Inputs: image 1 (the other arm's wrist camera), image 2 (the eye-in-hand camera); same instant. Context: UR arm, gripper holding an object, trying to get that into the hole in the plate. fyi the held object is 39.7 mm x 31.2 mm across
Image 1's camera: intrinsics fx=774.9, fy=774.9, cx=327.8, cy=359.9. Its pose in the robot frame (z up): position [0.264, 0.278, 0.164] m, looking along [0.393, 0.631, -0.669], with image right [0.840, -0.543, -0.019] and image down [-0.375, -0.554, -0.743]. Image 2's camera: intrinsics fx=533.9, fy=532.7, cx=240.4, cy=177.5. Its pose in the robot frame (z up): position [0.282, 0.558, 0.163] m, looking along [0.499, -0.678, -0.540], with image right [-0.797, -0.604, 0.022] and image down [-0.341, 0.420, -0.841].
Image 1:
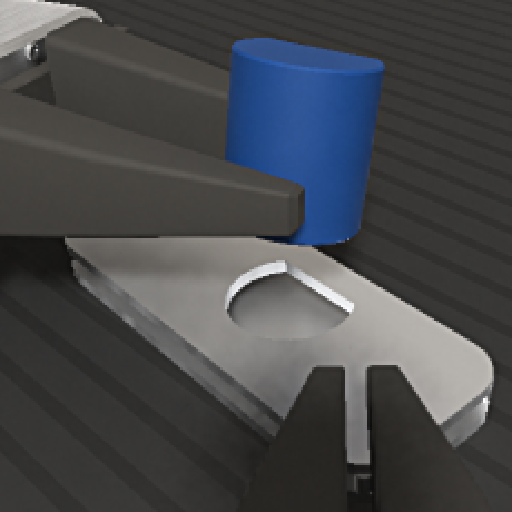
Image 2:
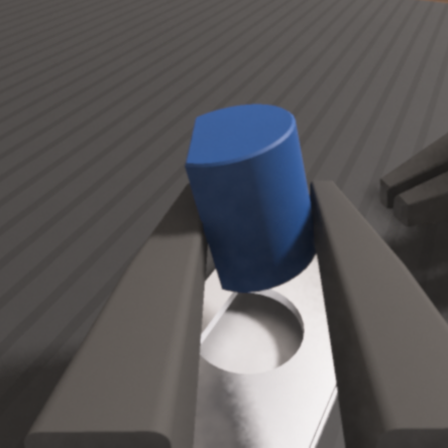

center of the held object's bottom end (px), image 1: (291,219)
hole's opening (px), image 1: (290,297)
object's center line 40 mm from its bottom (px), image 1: (307,72)
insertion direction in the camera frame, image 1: [0.02, 0.74, 0.67]
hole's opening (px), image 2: (246,325)
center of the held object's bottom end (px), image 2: (257,253)
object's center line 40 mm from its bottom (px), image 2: (230,145)
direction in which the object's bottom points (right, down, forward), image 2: [0.21, 0.86, 0.47]
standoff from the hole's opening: 30.9 mm
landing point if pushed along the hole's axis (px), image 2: (254,318)
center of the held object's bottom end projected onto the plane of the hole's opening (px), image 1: (296,304)
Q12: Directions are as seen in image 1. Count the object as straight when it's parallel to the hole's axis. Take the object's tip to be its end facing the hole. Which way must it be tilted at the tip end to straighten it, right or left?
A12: right
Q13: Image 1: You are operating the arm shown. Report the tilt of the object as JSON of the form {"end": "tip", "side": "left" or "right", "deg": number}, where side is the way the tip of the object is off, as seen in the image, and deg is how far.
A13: {"end": "tip", "side": "left", "deg": 9.1}
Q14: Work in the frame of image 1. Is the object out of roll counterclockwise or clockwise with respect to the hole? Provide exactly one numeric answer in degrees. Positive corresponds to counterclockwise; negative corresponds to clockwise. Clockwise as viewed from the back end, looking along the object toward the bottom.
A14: 26.8
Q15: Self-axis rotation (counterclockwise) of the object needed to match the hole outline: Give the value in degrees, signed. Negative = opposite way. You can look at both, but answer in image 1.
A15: -26.8
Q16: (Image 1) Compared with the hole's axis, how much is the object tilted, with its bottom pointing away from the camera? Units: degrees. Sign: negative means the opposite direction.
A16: -10.8
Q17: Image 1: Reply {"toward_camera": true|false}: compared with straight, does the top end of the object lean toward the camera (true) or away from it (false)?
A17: {"toward_camera": false}
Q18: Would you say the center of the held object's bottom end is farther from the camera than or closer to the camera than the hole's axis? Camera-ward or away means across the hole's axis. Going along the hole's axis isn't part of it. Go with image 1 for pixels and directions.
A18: closer
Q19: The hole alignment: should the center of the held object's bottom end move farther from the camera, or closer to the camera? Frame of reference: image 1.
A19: farther
